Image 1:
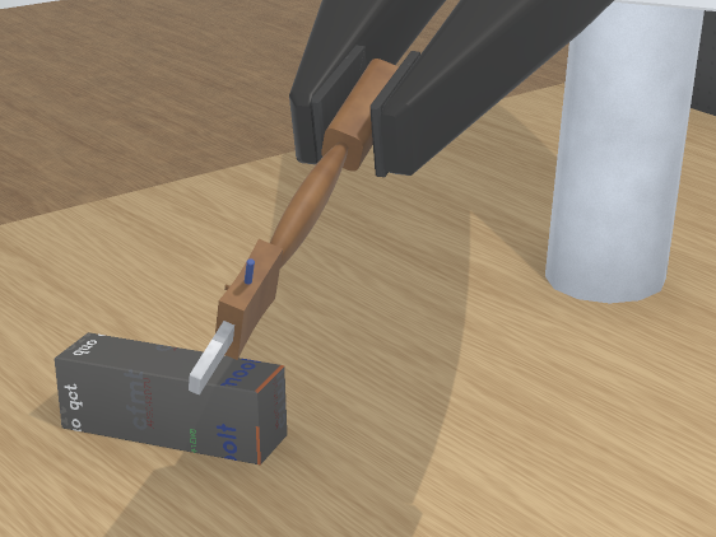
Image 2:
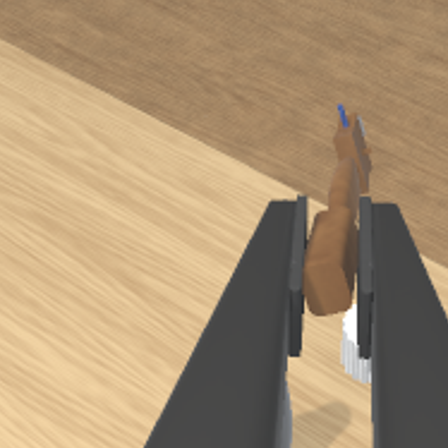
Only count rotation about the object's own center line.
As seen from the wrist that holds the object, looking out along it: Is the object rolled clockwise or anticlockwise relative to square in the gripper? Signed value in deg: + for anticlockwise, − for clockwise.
18
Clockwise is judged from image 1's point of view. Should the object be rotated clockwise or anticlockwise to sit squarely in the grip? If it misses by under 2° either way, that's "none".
anticlockwise
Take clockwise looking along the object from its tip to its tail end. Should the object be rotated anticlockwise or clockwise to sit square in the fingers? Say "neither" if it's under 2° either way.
anticlockwise
